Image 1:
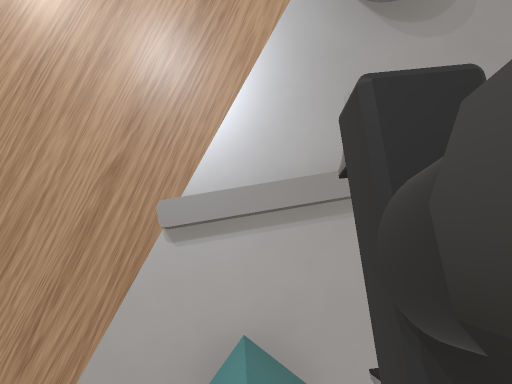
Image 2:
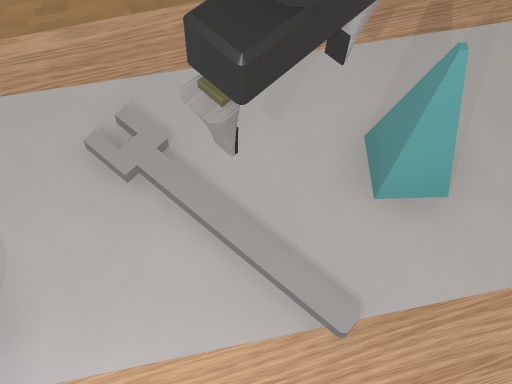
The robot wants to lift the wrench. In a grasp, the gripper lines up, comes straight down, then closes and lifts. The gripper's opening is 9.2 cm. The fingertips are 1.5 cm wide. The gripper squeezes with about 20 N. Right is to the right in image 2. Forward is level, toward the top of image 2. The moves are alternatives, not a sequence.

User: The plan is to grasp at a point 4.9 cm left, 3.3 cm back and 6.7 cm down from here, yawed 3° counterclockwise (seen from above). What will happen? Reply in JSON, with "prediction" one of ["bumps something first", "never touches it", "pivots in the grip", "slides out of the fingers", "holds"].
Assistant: {"prediction": "never touches it"}

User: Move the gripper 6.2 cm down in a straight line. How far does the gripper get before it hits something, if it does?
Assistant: All the way

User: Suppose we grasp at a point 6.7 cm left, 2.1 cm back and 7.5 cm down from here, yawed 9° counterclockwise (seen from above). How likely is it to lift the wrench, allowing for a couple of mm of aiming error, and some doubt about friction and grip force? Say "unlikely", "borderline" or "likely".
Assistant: likely
